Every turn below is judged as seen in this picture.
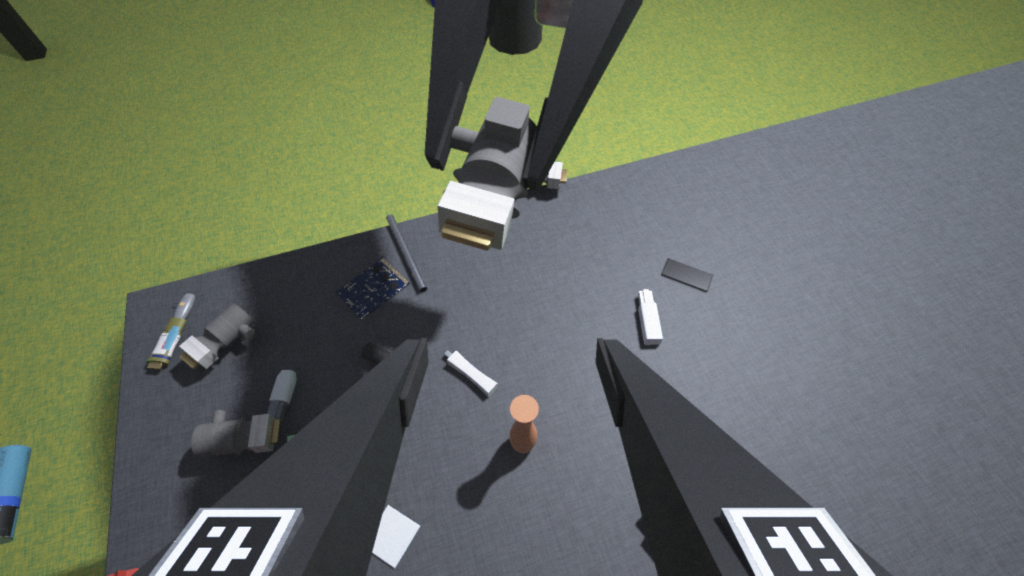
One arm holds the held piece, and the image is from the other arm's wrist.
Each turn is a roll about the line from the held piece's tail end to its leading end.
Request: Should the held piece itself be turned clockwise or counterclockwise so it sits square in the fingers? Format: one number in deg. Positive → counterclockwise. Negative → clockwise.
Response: 5

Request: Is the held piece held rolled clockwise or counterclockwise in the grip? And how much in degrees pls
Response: 5 degrees clockwise
